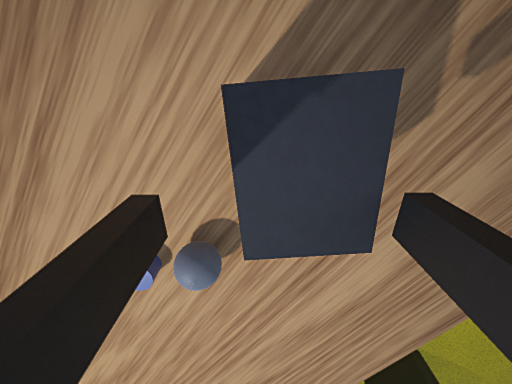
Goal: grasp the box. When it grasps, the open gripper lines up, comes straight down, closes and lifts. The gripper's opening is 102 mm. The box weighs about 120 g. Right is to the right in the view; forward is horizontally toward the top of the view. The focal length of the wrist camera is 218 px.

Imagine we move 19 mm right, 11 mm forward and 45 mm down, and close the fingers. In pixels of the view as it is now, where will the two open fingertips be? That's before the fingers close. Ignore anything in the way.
[220, 161] and [388, 160]

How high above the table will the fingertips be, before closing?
49 mm

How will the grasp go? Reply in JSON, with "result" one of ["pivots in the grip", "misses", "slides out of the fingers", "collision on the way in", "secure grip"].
{"result": "secure grip"}
